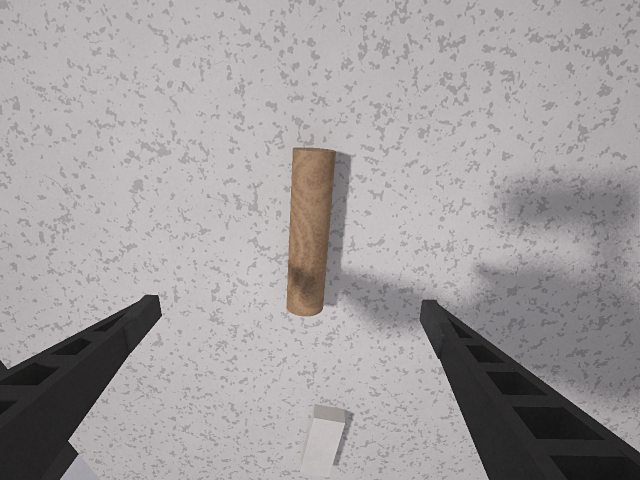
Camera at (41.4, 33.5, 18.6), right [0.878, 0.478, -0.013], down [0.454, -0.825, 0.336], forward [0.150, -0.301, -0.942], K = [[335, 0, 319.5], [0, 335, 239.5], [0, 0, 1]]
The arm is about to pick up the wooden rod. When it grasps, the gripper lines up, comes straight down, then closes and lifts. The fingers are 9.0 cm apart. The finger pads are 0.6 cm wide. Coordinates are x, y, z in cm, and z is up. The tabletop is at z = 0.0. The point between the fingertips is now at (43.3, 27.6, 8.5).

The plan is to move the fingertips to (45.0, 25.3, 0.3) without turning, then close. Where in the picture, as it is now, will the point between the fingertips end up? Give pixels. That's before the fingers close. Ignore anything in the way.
(310, 276)

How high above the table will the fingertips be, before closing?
0.3 cm

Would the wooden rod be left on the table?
No
